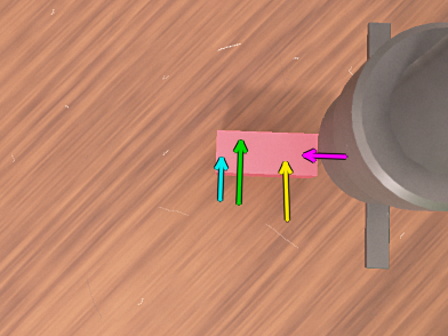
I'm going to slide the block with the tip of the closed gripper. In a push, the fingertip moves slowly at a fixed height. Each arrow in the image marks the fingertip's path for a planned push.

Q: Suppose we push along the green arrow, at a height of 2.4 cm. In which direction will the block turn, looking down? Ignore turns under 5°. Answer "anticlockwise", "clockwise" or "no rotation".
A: clockwise
